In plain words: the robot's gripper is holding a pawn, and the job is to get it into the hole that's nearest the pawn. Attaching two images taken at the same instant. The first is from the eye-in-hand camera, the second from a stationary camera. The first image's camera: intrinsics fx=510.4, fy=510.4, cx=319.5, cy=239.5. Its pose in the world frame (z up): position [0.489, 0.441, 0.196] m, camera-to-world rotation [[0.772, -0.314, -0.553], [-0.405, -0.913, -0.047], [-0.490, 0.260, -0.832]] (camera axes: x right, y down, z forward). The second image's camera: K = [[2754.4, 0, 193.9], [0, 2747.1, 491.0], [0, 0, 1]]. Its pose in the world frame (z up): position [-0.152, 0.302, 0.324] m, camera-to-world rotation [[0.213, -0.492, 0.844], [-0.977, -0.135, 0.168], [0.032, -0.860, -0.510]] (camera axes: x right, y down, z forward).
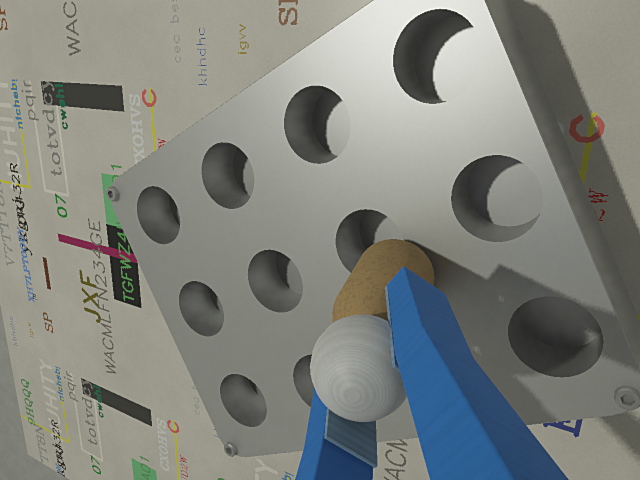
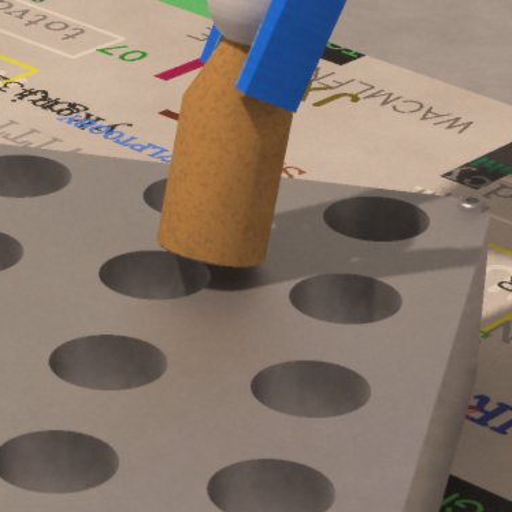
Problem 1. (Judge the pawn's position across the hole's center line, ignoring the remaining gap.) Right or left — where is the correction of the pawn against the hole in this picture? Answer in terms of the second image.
Left

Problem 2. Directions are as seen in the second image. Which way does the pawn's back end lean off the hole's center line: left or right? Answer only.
Right

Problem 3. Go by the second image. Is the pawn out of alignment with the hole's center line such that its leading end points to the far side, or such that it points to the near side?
Near side

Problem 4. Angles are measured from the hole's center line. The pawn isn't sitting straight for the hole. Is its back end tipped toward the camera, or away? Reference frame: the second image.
Away

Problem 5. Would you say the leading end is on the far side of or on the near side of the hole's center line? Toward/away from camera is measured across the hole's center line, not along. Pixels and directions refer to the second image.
Far side

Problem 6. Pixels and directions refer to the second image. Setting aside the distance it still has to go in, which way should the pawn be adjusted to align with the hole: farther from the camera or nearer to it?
Nearer
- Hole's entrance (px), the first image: (369, 246)
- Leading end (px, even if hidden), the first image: (394, 276)
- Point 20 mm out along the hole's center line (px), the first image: (342, 263)
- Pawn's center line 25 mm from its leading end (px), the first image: (383, 305)
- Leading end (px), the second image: (210, 251)
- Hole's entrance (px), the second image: (154, 274)
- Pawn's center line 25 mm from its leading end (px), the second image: (230, 146)
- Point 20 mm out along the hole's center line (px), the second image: (156, 195)
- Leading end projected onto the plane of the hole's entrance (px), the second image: (209, 268)
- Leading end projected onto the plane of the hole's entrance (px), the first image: (399, 271)
